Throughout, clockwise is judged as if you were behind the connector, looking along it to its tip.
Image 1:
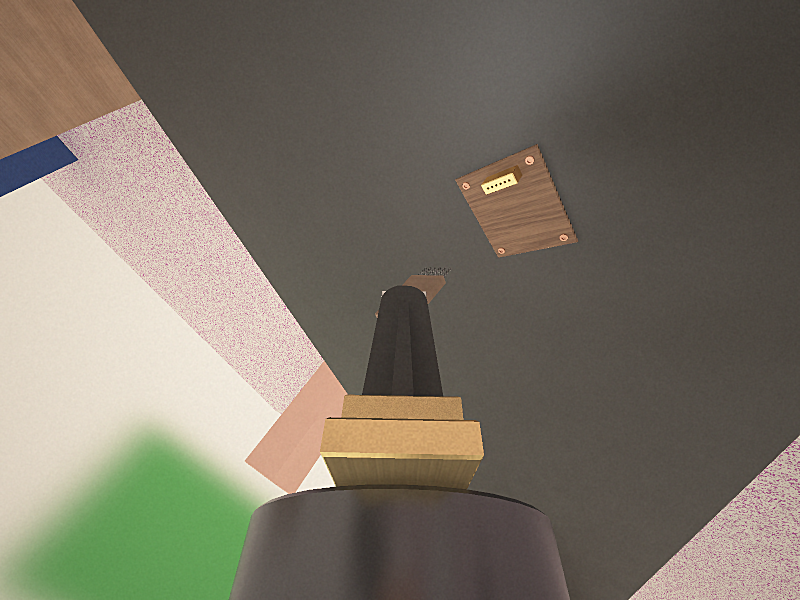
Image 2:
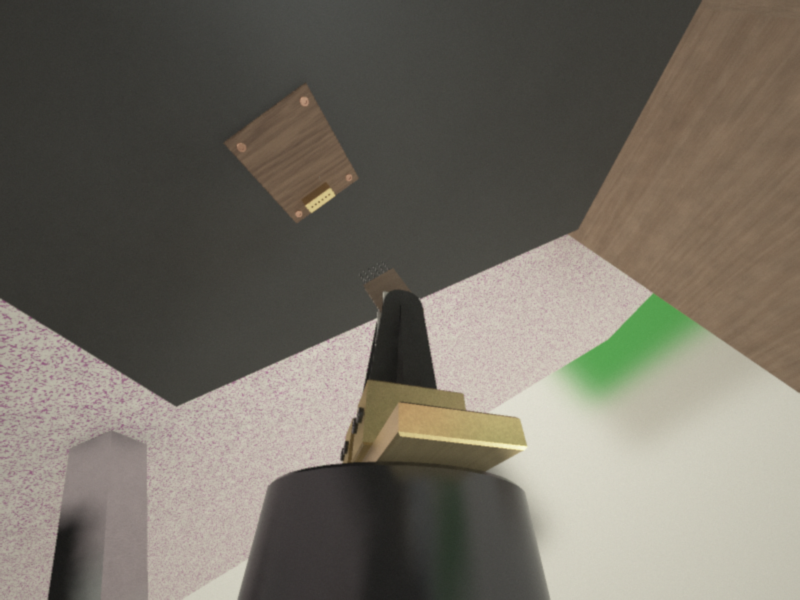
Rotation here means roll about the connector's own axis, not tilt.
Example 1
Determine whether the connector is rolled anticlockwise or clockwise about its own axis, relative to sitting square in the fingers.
Anticlockwise
